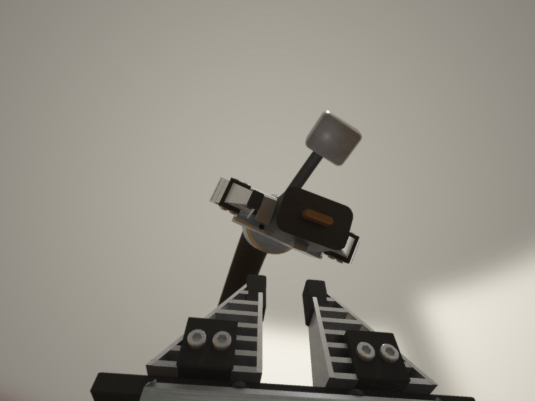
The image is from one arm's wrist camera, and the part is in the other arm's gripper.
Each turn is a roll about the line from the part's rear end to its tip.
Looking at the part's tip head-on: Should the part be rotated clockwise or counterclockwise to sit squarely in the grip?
Clockwise
